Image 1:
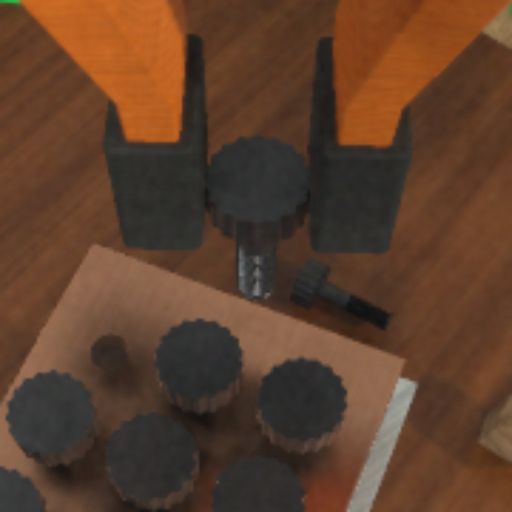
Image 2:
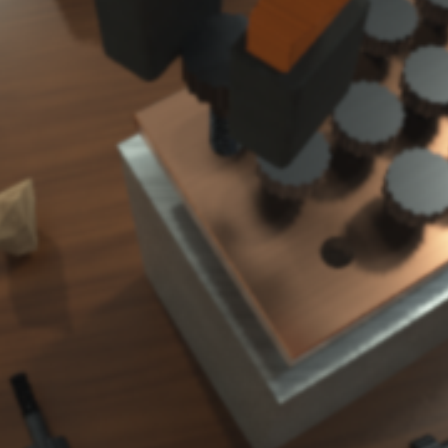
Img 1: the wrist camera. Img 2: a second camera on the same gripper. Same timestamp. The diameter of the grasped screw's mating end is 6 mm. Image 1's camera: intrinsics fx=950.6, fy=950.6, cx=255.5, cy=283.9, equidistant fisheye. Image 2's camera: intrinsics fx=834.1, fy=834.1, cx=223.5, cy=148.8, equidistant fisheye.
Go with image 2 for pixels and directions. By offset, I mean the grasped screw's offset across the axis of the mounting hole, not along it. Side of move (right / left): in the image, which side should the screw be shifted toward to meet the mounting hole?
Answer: Right
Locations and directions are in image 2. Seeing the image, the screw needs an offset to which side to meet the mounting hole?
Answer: The right
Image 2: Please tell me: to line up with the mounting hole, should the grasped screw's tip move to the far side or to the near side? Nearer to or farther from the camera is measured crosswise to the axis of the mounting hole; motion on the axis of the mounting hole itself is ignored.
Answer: near side
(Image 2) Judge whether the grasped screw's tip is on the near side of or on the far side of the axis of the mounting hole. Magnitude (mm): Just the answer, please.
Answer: 8.7 mm to the far side
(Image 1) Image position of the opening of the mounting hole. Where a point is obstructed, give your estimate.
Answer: (109, 352)
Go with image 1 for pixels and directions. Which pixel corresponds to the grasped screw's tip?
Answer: (255, 284)
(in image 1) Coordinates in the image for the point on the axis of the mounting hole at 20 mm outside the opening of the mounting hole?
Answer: (93, 298)
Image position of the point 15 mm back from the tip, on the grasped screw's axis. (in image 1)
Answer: (256, 234)
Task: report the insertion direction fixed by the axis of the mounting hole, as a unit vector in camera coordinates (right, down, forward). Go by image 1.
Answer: [-0.01, 0.48, 0.87]
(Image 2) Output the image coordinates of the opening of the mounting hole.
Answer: (337, 252)
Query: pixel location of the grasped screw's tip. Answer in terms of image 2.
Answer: (225, 143)
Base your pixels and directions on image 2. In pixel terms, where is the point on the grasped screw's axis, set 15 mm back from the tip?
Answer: (226, 98)
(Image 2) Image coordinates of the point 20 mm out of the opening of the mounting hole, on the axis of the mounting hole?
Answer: (352, 209)
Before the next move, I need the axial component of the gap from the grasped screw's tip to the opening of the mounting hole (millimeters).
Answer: 20.3
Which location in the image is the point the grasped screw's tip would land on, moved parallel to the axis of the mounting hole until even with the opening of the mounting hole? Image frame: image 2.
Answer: (224, 192)
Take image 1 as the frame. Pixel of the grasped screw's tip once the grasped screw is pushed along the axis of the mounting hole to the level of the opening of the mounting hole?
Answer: (254, 340)
